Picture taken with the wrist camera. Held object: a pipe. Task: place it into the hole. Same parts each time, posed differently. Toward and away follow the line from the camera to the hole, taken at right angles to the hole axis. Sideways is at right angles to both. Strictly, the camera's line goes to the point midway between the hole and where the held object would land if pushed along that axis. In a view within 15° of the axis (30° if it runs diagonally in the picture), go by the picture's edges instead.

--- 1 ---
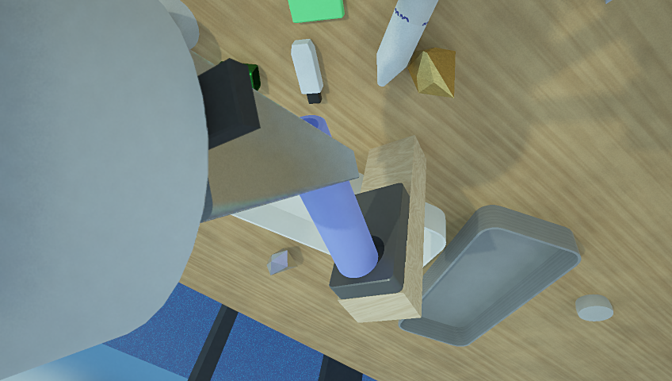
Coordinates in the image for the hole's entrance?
(363, 253)

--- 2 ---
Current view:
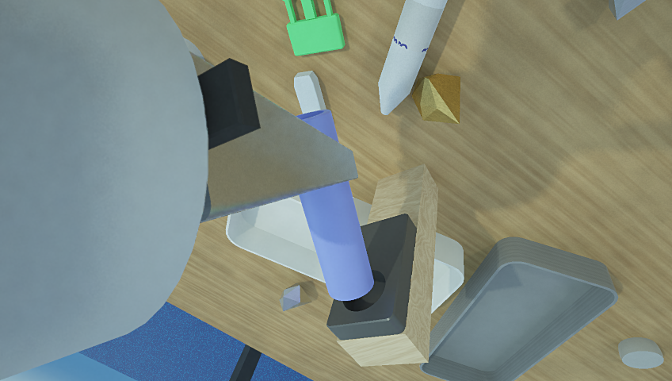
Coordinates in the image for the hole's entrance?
(363, 289)

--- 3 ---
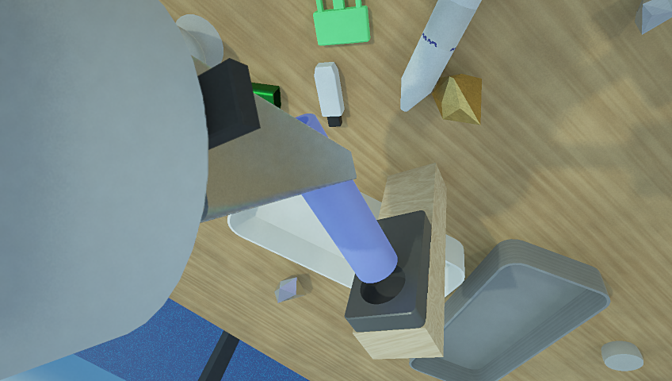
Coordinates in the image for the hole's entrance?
(382, 283)

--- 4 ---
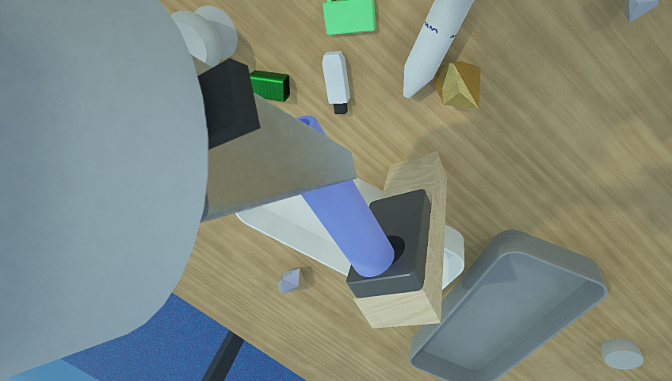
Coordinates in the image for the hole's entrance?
(382, 251)

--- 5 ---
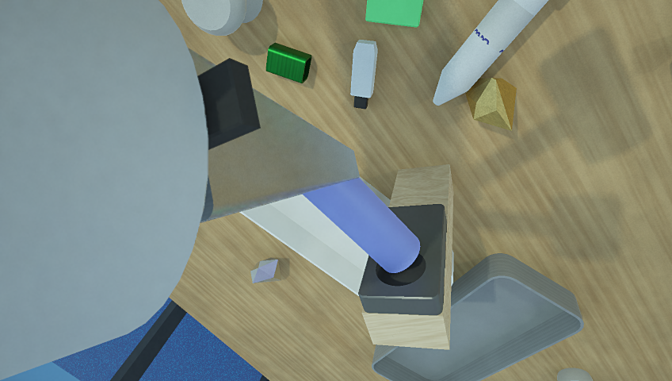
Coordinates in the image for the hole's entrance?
(400, 266)
